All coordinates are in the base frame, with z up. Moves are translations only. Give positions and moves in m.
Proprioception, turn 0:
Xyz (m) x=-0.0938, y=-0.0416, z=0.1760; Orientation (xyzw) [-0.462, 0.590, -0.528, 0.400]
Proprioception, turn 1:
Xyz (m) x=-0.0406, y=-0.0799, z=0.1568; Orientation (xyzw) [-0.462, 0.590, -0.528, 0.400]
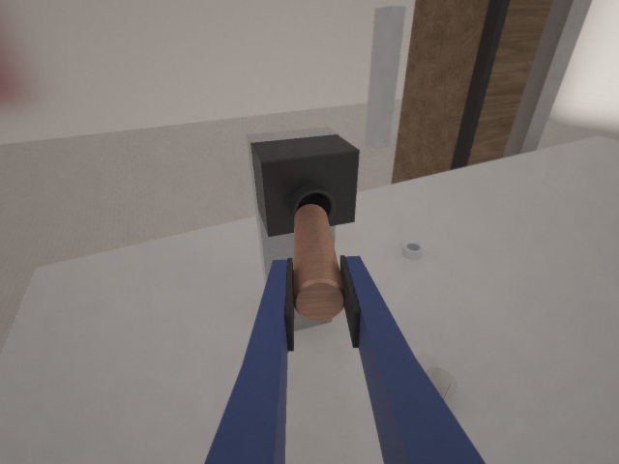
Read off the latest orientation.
[-0.462, 0.590, -0.528, 0.400]
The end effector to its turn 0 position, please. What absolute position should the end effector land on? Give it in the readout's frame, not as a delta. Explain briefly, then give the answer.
Now at x=-0.0406, y=-0.0799, z=0.1568
Move by x=-0.0532, y=0.0383, z=0.0192
x: -0.0406 - 0.0532 = -0.0938
y: -0.0799 + 0.0383 = -0.0416
z: 0.1568 + 0.0192 = 0.1760
Final answer: x=-0.0938, y=-0.0416, z=0.1760
